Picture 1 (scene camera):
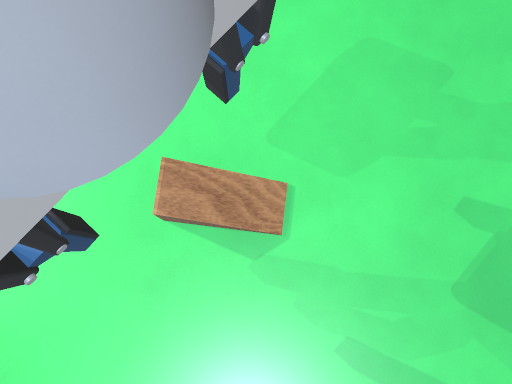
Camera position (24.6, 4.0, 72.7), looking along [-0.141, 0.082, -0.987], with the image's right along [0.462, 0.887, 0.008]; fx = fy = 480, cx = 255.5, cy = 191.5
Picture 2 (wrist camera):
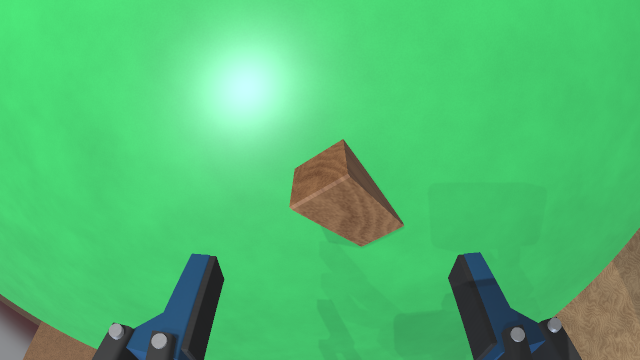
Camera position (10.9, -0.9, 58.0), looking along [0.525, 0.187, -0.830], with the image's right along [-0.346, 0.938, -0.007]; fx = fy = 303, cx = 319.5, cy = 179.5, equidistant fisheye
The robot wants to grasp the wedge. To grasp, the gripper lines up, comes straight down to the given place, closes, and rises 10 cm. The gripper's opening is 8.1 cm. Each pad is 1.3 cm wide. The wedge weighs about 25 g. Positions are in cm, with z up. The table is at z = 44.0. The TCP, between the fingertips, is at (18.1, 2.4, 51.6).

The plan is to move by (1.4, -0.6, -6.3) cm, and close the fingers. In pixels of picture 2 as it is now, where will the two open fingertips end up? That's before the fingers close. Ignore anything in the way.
(235, 189) and (389, 189)

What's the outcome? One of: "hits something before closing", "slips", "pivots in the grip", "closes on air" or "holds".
holds
